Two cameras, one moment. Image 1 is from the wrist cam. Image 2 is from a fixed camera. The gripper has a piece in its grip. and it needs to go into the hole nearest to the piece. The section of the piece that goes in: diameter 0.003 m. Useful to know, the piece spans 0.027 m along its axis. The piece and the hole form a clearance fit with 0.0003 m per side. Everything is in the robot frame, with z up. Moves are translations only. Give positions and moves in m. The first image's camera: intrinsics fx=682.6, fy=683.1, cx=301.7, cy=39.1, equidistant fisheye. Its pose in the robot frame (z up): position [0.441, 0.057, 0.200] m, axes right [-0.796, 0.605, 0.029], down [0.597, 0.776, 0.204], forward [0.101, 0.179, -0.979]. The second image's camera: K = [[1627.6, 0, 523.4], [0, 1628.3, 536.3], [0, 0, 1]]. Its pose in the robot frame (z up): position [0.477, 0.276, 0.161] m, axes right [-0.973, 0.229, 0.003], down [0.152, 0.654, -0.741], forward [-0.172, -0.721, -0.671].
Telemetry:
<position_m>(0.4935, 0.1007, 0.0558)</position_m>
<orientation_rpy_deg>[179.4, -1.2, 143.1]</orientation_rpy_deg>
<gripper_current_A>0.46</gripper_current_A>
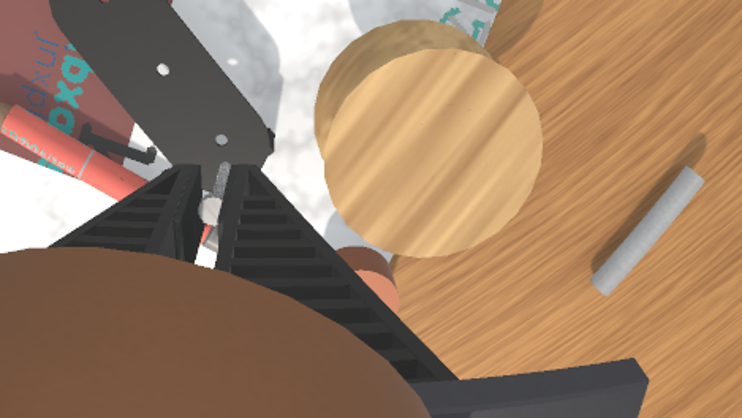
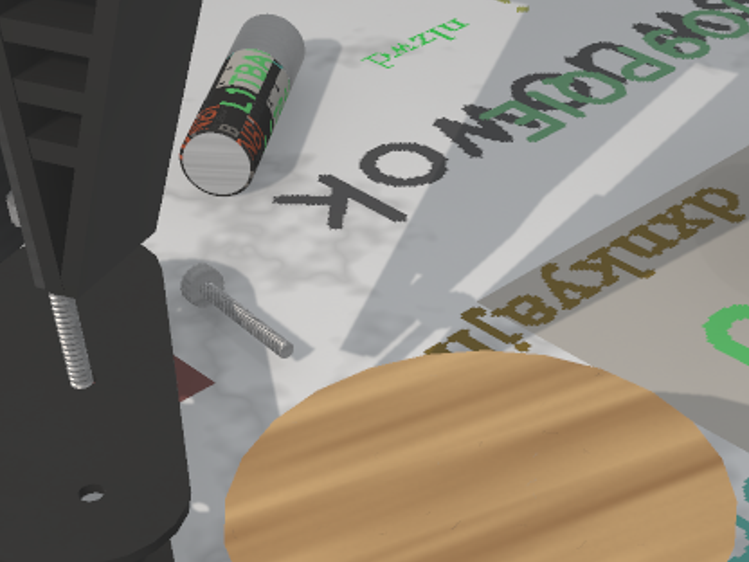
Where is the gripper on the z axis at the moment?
0.0558 m

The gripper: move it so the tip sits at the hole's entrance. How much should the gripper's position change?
(0.0021, -0.0018, -0.0194)

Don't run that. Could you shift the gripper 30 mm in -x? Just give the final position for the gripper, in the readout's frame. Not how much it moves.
(0.4635, 0.1007, 0.0558)

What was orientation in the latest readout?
[179.4, -1.2, 143.1]
